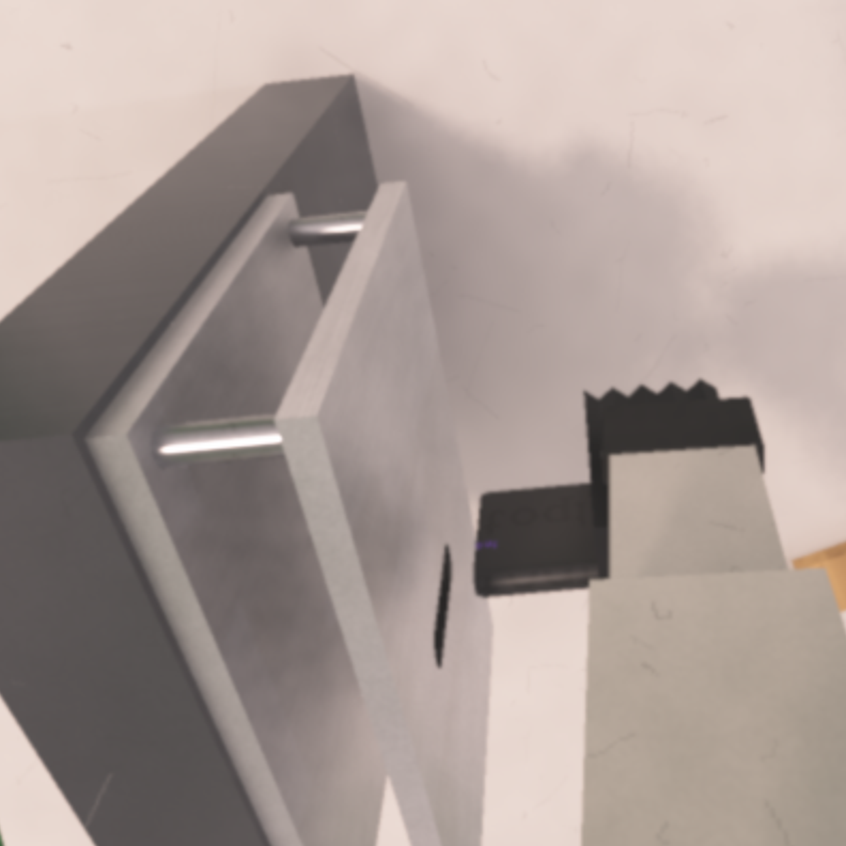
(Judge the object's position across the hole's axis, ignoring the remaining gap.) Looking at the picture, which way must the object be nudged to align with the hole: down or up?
Down
